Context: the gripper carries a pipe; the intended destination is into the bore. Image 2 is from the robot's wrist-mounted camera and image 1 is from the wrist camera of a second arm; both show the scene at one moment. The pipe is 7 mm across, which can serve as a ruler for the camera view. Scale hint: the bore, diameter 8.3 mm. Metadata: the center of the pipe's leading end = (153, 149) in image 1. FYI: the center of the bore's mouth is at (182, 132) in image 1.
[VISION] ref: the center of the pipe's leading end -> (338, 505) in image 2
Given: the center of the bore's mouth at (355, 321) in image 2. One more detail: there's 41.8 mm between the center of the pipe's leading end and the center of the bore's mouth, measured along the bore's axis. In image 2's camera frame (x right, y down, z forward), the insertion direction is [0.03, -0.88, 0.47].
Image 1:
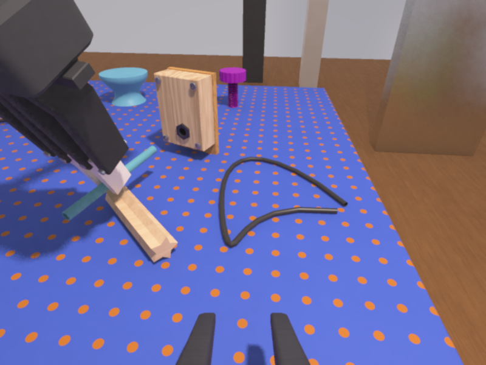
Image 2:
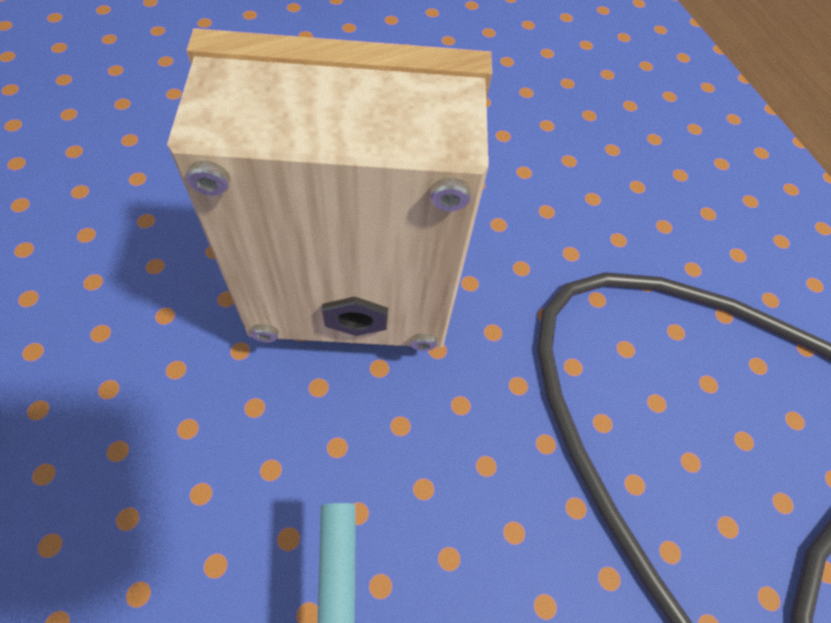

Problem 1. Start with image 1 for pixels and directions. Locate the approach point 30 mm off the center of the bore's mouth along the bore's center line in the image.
(162, 143)
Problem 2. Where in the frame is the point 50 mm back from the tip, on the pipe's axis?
(113, 180)
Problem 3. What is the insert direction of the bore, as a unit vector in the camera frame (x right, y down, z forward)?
[0.46, -0.47, 0.75]
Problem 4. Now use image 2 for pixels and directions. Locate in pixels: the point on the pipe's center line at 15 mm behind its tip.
(336, 586)
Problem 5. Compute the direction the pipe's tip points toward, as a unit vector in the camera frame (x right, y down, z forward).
[-0.03, -0.92, 0.40]
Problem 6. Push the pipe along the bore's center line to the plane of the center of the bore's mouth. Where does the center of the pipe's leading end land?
(354, 322)
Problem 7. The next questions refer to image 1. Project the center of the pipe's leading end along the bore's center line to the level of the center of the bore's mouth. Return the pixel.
(182, 132)
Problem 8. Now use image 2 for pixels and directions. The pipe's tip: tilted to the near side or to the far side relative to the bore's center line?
near side
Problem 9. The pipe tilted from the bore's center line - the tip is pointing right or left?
left
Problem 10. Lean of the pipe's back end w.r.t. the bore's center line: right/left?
right
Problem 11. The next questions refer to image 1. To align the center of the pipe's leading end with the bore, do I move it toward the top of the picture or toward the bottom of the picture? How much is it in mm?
up, 0.6 mm
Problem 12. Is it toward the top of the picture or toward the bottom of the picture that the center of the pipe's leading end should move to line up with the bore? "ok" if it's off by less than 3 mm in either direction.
ok
